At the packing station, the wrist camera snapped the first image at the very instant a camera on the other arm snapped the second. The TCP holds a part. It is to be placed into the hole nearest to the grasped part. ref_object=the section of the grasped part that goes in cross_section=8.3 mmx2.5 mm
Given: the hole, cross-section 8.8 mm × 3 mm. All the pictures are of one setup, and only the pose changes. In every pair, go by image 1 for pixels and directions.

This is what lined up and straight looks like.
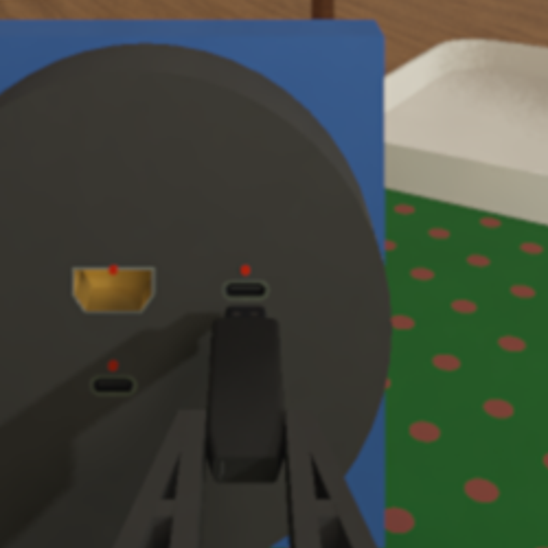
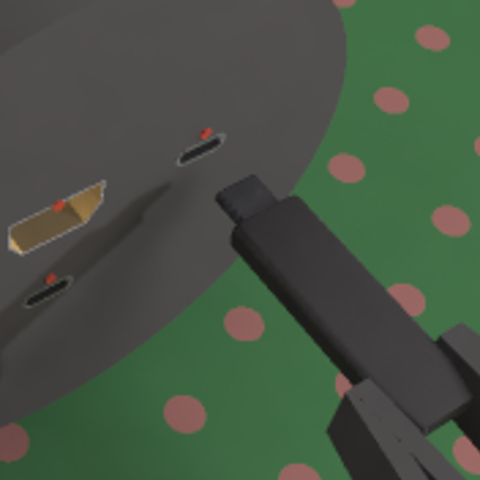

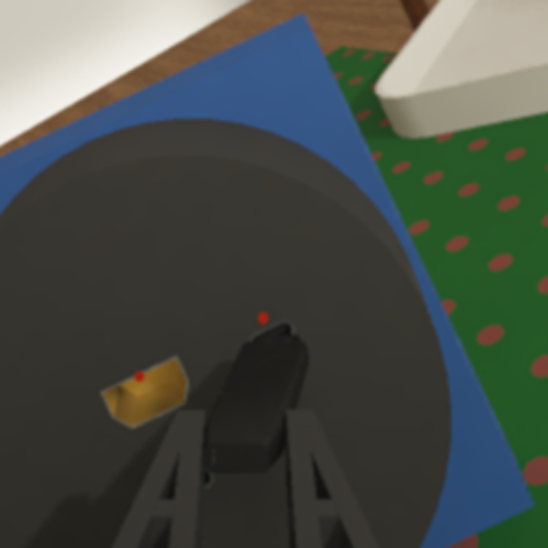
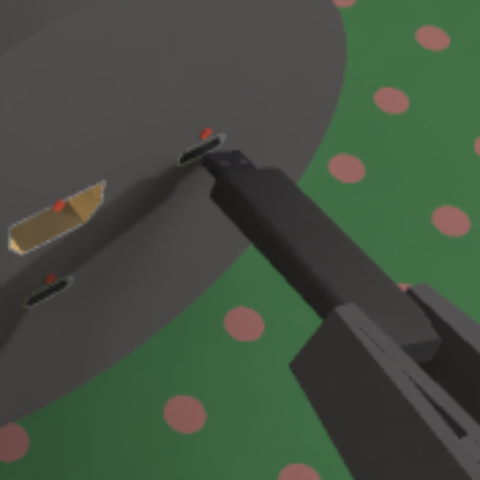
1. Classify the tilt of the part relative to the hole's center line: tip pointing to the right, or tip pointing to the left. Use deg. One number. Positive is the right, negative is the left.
+10.1
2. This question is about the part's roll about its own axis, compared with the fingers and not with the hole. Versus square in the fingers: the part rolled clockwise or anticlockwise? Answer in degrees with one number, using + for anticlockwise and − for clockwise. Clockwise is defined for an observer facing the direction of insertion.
+4.9
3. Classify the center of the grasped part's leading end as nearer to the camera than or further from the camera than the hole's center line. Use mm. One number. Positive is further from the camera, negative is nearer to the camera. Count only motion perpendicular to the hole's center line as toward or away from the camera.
-0.5
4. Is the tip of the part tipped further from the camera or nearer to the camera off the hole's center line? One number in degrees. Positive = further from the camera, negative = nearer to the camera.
+9.1

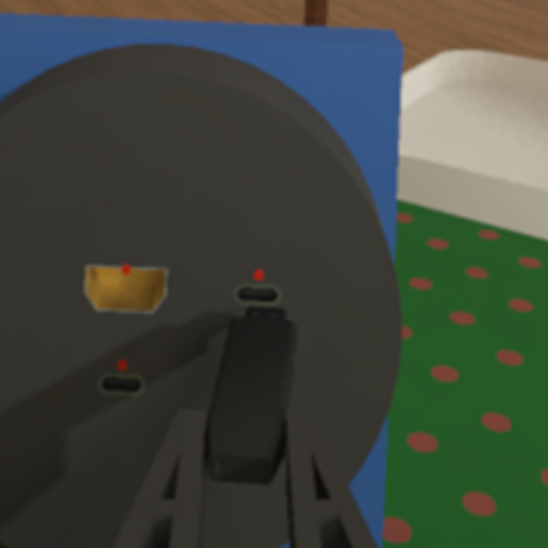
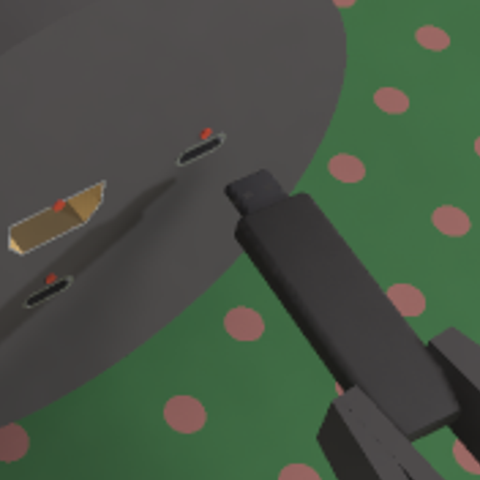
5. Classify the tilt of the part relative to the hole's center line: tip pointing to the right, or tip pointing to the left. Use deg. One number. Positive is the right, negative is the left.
+6.2
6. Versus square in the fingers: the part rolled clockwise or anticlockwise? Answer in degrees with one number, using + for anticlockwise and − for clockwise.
0.0
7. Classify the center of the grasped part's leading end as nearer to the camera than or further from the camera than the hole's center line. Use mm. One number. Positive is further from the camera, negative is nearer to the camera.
-1.0
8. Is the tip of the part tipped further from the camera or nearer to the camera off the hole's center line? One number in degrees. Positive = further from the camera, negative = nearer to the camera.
+0.3

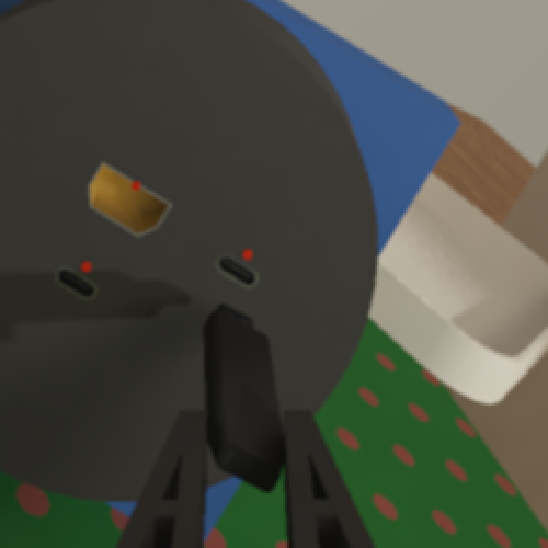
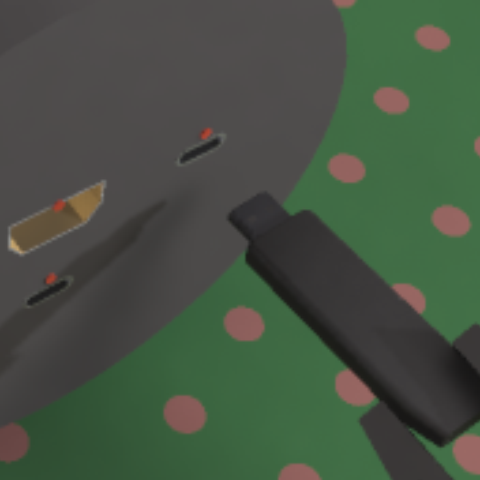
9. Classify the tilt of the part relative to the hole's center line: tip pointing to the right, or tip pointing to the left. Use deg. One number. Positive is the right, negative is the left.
-3.1
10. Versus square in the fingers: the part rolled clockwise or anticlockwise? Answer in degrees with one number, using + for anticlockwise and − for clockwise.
-29.1
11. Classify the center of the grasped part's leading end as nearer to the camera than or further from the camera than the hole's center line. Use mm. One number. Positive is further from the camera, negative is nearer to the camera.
+3.9
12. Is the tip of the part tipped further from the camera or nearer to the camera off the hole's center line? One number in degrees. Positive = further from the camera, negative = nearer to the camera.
+1.1
